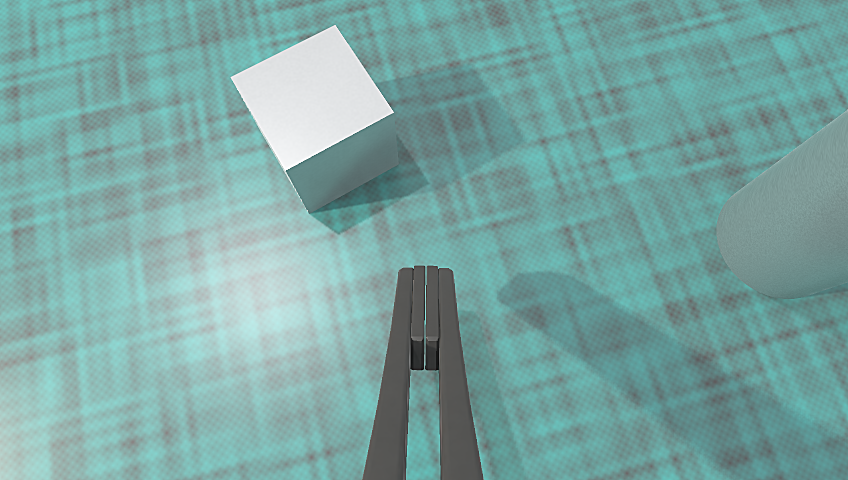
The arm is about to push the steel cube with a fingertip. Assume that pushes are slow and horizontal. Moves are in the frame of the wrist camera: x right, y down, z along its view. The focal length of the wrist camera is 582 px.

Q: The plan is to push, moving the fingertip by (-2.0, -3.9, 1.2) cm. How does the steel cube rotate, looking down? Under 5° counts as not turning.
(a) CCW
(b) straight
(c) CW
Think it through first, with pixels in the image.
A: The push goes from (425, 280) to (337, 101).
In the image, it goes mostly up.
The center of mass is at (321, 124). Projected to the push's height, it's at (316, 110).
The push's line passes right of the center of mass.
Pushing up, right of the center of mass, turns it counterclockwise.
Answer: a

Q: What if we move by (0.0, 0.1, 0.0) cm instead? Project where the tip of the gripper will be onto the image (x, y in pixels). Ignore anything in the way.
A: (425, 283)
